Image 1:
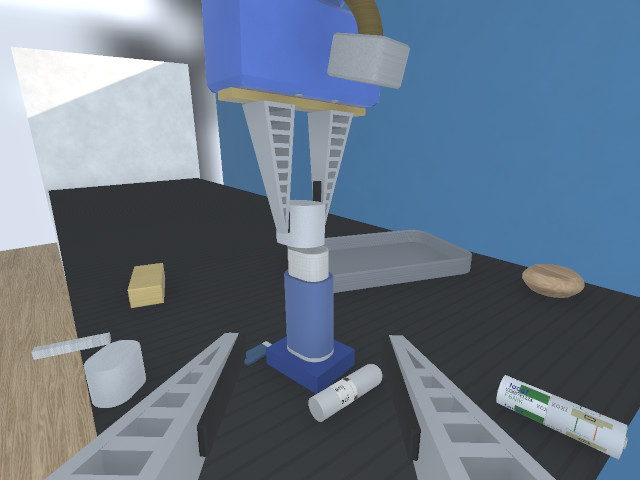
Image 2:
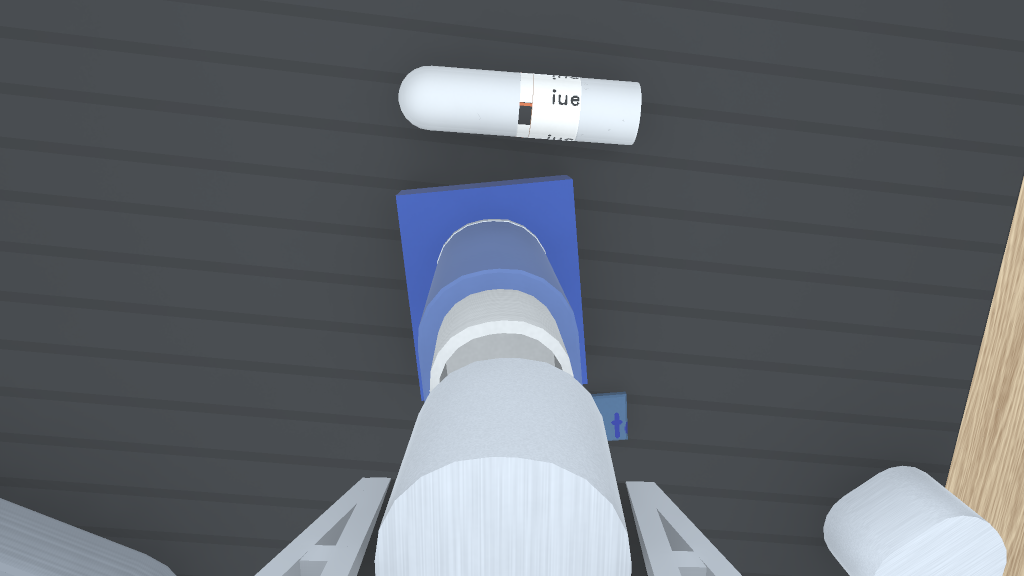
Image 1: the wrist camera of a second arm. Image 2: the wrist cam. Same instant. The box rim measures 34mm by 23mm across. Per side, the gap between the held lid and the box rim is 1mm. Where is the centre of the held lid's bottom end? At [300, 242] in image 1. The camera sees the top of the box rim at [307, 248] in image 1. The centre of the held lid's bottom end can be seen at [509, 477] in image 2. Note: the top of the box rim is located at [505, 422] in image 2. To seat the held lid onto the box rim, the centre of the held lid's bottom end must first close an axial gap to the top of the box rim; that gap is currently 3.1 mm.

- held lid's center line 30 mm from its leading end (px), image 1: [300, 204]
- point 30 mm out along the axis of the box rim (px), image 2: [513, 521]

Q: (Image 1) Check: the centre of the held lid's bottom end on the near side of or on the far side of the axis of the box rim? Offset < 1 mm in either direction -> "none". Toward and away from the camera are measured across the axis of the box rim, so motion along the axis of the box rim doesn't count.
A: far side

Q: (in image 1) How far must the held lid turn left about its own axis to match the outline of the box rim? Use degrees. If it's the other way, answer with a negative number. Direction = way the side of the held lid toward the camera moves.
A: -6

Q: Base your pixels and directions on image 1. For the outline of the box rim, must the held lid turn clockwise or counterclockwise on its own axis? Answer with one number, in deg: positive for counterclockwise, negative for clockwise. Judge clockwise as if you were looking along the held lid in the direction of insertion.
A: 6

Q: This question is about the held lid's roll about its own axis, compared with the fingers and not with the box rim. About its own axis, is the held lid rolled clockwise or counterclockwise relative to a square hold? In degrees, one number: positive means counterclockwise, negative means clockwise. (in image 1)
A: 0
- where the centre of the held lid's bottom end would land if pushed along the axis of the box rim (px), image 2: [509, 469]
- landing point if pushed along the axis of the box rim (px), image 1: [300, 246]
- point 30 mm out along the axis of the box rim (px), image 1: [307, 210]
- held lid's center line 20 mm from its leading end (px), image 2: [505, 554]

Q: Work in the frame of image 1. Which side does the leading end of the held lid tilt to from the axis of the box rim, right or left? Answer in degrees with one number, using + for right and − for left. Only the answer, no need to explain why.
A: -1
